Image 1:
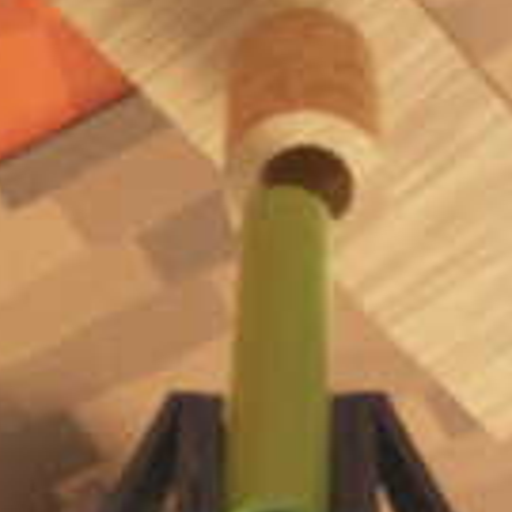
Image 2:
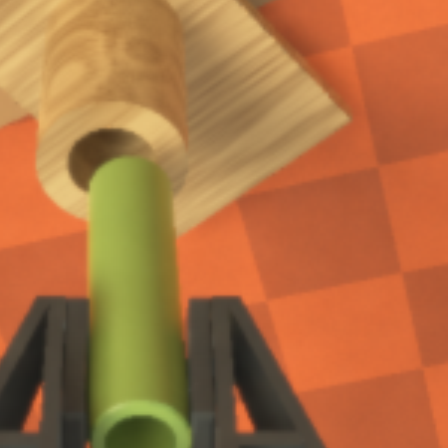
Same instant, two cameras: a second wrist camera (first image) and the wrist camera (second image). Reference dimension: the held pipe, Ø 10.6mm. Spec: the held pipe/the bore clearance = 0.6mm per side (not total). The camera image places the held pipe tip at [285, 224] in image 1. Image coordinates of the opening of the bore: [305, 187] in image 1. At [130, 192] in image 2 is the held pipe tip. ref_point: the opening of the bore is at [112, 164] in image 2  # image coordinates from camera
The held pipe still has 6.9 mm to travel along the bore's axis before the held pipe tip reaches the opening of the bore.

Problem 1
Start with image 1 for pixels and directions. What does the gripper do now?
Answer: Swing the held pipe's tail end 7° closer to the camera, pivoting on its leading end. Shift the held pipe 0.24 cm right and 0.07 cm closer to the camera. Then slide it straight in.
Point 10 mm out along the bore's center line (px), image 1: [306, 231]
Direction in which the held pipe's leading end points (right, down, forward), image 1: [0.02, -0.71, 0.71]
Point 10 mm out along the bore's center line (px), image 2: [111, 213]
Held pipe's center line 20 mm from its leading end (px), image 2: [134, 282]
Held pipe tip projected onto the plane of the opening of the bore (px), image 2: [130, 159]
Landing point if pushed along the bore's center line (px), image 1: [285, 193]

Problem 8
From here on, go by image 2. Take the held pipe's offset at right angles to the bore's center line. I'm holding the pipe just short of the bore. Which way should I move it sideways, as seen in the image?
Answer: Left.
